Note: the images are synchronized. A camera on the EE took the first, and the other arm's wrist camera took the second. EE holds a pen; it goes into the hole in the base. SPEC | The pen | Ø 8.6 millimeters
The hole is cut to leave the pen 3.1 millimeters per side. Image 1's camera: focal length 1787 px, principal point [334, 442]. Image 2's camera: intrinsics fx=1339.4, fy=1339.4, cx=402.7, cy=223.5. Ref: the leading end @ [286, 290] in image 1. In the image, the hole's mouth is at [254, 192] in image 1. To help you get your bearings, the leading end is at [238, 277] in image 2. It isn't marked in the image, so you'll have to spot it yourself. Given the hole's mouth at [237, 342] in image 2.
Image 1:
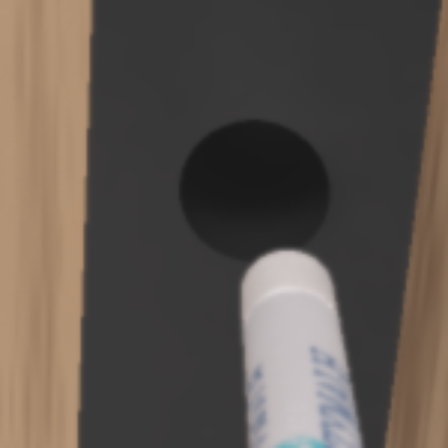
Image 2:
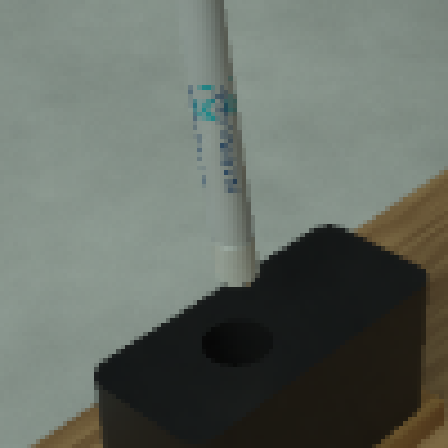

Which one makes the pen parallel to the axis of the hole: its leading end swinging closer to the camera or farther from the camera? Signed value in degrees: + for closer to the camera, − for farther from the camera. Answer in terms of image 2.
-1
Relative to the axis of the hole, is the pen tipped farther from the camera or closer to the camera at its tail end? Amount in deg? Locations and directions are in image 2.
1° farther
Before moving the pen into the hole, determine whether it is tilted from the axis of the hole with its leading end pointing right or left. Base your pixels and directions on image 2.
right
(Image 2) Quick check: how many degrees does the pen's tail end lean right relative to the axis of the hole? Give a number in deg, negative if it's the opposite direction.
-4
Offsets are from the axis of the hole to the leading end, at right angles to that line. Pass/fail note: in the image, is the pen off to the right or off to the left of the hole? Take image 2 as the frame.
Off to the right
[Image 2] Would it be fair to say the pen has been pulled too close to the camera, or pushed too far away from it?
pushed
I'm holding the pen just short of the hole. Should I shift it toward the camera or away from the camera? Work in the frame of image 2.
I should shift it toward the camera.
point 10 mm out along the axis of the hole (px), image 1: [251, 231]
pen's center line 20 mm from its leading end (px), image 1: [297, 378]
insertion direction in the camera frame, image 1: [0.00, -0.48, 0.87]
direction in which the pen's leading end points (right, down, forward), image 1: [-0.07, -0.45, 0.89]
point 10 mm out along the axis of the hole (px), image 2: [235, 304]
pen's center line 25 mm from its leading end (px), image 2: [224, 174]
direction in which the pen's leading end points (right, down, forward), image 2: [0.04, 0.82, 0.57]
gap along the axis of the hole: 12.2 mm
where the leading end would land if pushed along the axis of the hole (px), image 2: [240, 323]
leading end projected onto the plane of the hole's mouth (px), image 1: [289, 240]
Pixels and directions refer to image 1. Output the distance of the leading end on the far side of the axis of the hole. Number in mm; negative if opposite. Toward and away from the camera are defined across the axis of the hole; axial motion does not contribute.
4.8
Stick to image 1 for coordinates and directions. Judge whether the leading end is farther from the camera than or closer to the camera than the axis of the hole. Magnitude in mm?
4.8 mm farther
